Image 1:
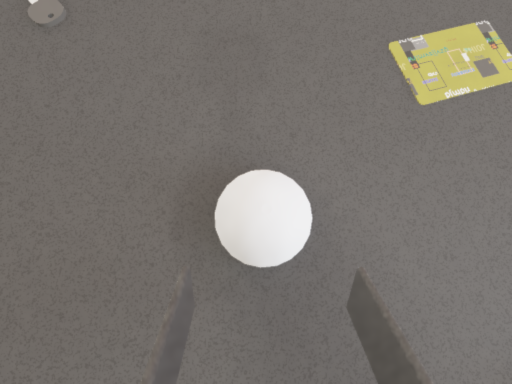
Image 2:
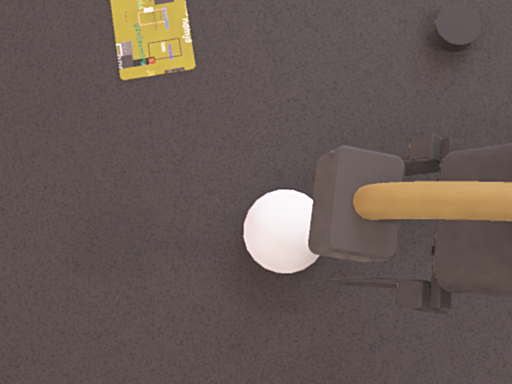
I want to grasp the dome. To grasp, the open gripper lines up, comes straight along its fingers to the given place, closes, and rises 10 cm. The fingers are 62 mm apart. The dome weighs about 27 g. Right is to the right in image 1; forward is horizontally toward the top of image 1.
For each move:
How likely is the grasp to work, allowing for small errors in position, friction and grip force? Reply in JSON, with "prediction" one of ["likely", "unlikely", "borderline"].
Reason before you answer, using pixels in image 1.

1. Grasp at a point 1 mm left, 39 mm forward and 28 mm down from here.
Open fingertips: (208, 203) and (320, 204)
Their height above the table: 11 mm
Way in: clear.
The fingers overlap it by 23 mm from their tips.
Width at the pads: 53 mm
Once gripped, the pads press on it about 15° from head-on.
Weight: about 27 g
Center of mass: (264, 214)
The pads can hold that.
Answer: {"prediction": "likely"}
